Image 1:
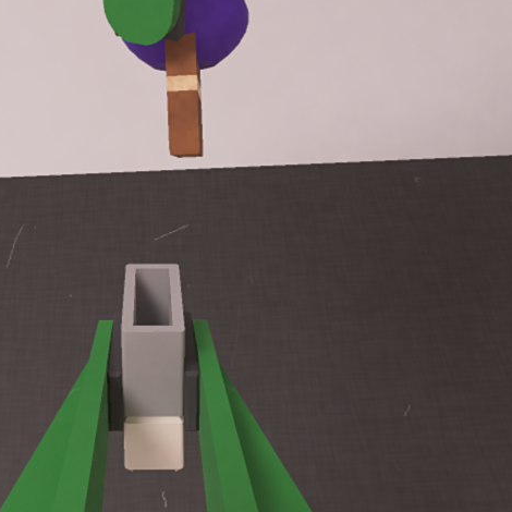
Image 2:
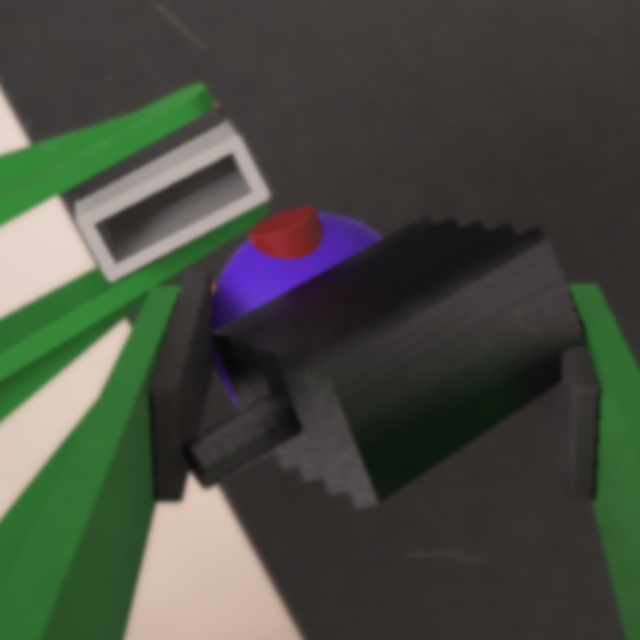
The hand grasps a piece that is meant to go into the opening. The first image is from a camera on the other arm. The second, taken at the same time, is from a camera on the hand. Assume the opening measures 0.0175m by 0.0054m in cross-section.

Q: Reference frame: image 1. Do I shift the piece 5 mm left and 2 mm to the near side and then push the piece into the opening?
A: No. Swing the piece's tail end 2° right and 18° to the near side, pivoting on its tip. Turn it 6° counterclockwise, as seen from its tail end. Then make that move, and push it straight in.
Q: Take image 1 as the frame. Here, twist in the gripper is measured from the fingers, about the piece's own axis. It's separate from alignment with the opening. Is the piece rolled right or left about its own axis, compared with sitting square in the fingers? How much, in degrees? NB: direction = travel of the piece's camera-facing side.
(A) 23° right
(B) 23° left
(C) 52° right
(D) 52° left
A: A
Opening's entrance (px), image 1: [152, 294]
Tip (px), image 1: [187, 156]
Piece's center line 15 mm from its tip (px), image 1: [183, 49]
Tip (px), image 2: [228, 296]
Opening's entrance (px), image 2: [174, 208]
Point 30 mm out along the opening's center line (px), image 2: [202, 285]
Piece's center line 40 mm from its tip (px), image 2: [441, 357]
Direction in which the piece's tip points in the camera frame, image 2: [-0.49, 0.06, 0.87]
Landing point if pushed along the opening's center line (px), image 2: [205, 240]
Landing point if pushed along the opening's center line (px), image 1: [186, 289]
